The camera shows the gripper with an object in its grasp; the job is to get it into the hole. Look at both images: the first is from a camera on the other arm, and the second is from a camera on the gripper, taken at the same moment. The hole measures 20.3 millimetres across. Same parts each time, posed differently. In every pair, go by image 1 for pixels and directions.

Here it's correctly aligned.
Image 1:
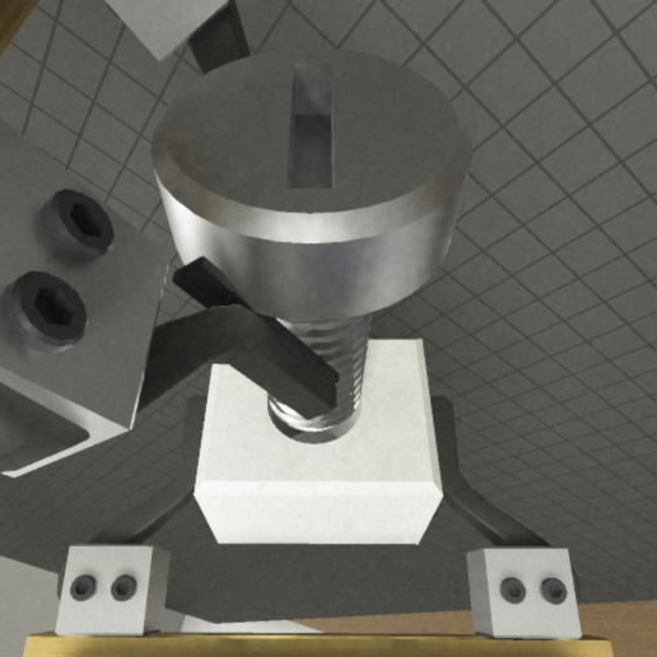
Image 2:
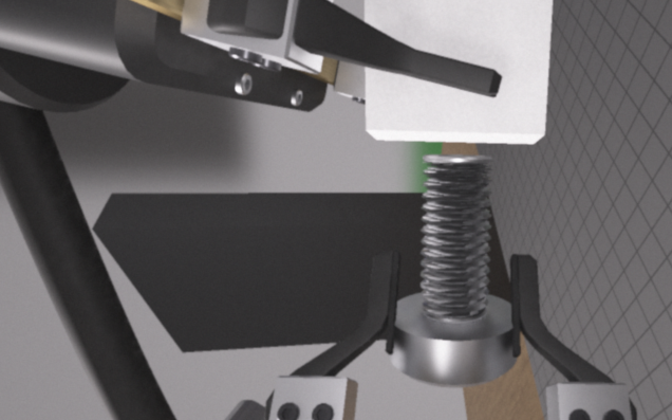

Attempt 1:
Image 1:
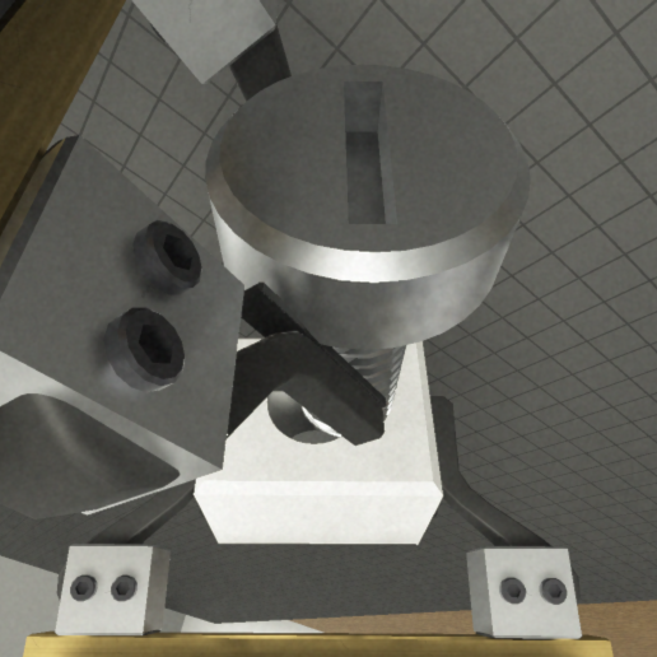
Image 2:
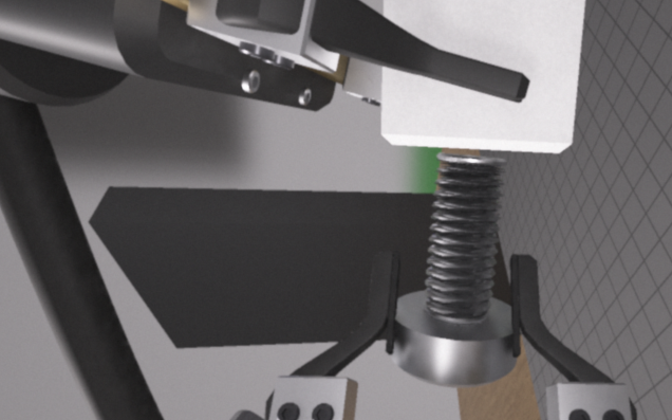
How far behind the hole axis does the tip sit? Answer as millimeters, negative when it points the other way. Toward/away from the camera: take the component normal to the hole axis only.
-0.2
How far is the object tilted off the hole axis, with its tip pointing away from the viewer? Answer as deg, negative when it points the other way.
3
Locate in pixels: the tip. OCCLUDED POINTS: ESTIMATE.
(346, 397)

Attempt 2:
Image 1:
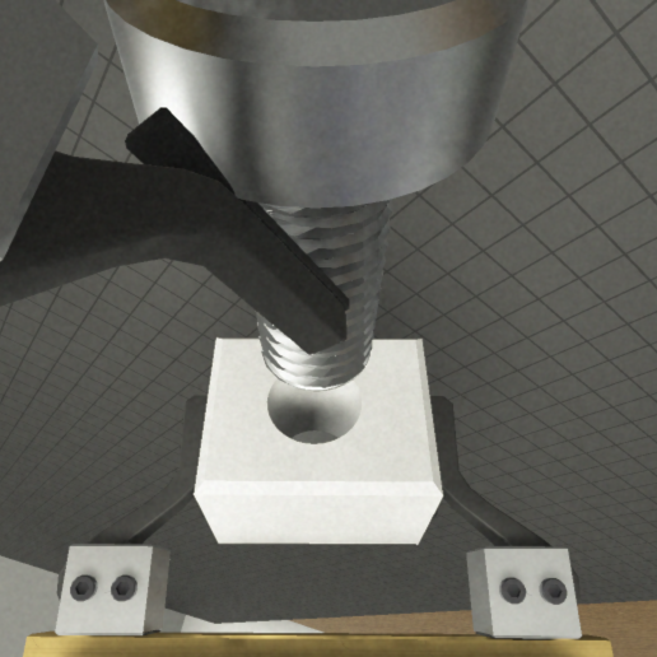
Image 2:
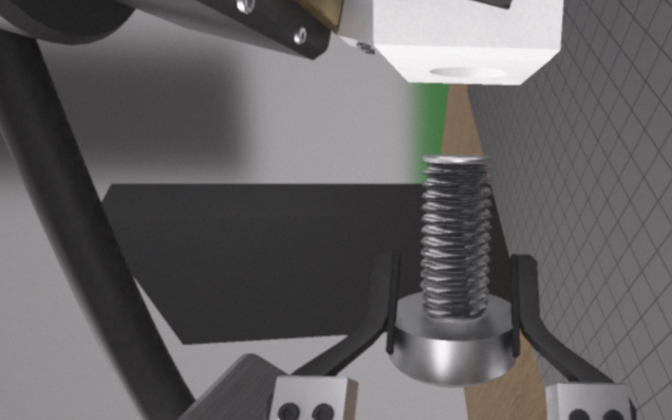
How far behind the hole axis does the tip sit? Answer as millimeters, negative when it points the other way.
-2.0
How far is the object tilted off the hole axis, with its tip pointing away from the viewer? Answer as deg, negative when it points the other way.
0
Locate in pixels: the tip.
(316, 347)
